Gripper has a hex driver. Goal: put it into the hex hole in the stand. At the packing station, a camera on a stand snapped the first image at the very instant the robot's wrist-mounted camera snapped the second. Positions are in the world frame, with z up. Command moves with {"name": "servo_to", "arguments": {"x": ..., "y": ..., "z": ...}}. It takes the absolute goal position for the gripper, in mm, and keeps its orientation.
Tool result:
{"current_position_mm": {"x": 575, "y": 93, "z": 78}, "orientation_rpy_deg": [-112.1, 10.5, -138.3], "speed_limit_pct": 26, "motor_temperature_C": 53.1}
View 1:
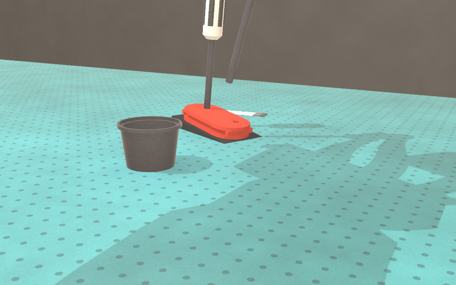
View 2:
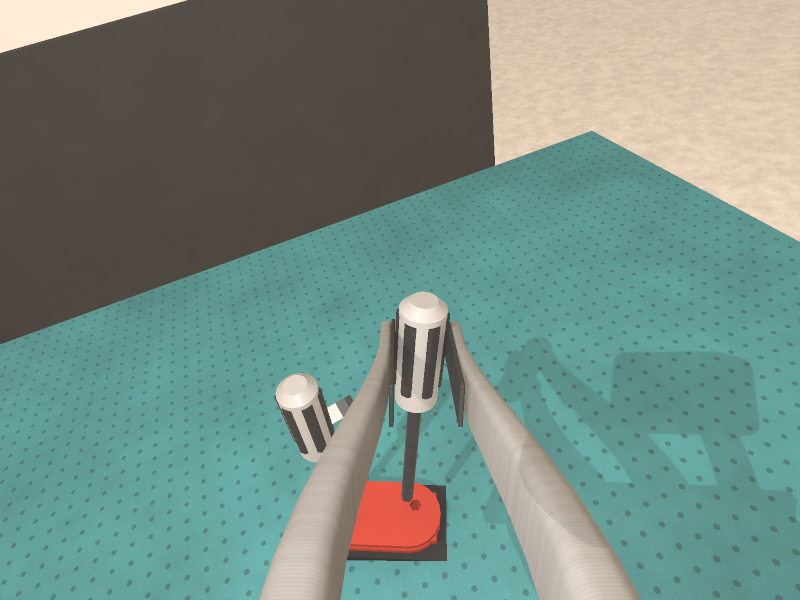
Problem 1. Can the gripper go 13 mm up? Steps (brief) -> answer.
Now at {"x": 575, "y": 93, "z": 78}
Move by {"x": 0, "y": 0, "z": 13}
x: 575 + 0 = 575
y: 93 + 0 = 93
z: 78 + 13 = 91
So: {"name": "servo_to", "arguments": {"x": 575, "y": 93, "z": 91}}
